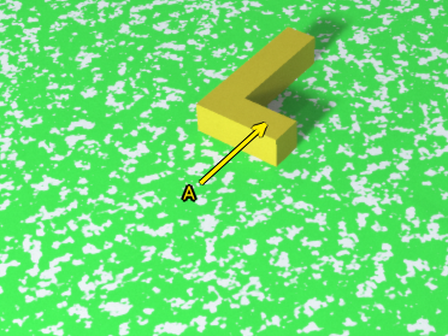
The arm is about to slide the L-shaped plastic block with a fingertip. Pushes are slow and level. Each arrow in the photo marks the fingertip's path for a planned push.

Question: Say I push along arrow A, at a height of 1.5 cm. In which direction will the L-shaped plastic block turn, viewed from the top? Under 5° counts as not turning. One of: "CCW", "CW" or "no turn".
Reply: CCW
